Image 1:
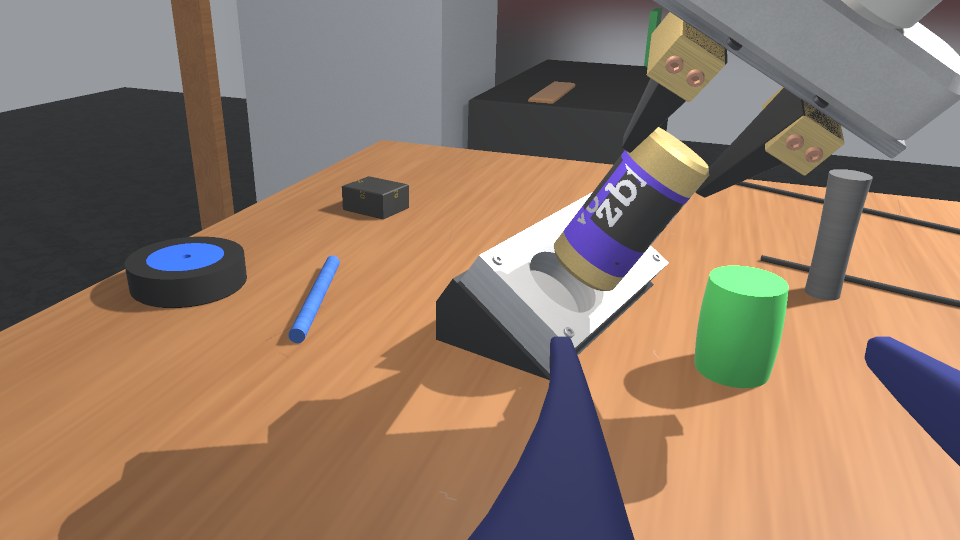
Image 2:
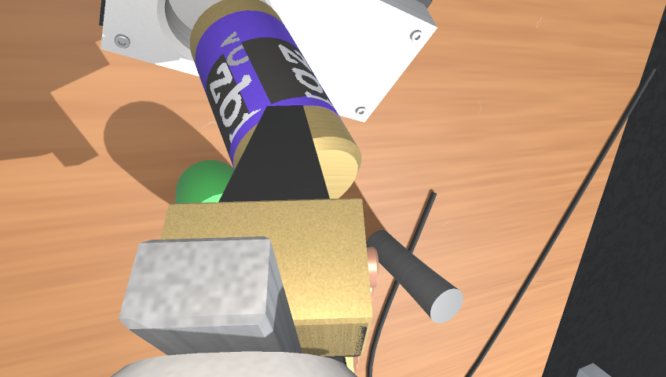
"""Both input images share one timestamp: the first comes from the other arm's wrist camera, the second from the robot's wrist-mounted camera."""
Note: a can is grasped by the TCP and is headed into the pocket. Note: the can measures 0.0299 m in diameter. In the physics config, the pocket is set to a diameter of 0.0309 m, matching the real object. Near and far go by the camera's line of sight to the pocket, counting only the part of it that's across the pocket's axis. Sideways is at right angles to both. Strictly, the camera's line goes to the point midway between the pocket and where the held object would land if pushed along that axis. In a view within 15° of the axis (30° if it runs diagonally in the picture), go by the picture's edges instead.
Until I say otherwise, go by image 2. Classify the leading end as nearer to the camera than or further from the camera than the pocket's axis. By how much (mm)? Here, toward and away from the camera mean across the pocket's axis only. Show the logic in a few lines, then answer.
Image 2: leading end at (237, 39), pocket at (218, 21)
Image 1: leading end at (581, 268), pocket at (566, 278)
Let g be the gap along the axis, d the offset away from image 2's camera, and s the offset to the right in image 2
s ≈ 5.6 mm
In image 2 it looks 4.9 mm out along the axis: 0.52 g + 0.85 d - 0.03 s = 4.9
In image 1 it looks 6.8 mm out along the axis: 0.83 g + 0.12 d + 0.54 s = 6.8
Solving: g = 4.0 mm, d = 3.5 mm
Answer: further, 3.5 mm

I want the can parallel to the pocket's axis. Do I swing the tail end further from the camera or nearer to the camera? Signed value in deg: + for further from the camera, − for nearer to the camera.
0

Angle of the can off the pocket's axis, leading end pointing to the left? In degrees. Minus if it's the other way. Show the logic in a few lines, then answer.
Leading end at (237, 39)
30 mm back along its center line: (268, 102)
If it were straight, that would be at (242, 105)
The difference has a component of 25.7 px to the right
At about 3.7 px/mm, that's 25.7 / 3.7 = 6.9 mm
Its tail end leans asin(6.9 / 30) = 13° that way, so its leading end points to the left
Answer: 13

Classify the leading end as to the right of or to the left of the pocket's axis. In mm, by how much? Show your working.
Leading end at (237, 39), pocket at (218, 21)
Gap along the axis ≈ 4.1 mm
Pushed straight in, it lands at (237, 32)
Its miss has a component of 18.2 px to the right
Scale that way ≈ 3.28 px/mm
Offset = 18.2 / 3.28 = 5.5 mm
Answer: right, 5.5 mm
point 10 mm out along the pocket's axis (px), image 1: (580, 261)
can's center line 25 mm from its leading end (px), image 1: (620, 220)
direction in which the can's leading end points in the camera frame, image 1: [-0.54, 0.74, 0.41]
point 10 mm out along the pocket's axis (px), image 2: (218, 40)
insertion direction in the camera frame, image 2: [-0.18, -0.80, 0.56]
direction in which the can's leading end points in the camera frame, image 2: [-0.40, -0.77, 0.49]
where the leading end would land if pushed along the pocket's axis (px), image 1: (575, 275)

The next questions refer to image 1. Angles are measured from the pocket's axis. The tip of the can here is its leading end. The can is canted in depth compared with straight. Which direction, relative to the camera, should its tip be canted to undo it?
Away from the camera

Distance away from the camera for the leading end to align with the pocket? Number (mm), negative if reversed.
-6.2

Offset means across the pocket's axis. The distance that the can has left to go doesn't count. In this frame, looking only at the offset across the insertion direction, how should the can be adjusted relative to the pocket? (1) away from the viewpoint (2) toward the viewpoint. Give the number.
2

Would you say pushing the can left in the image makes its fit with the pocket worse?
No

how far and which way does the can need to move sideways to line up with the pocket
2.1 mm left
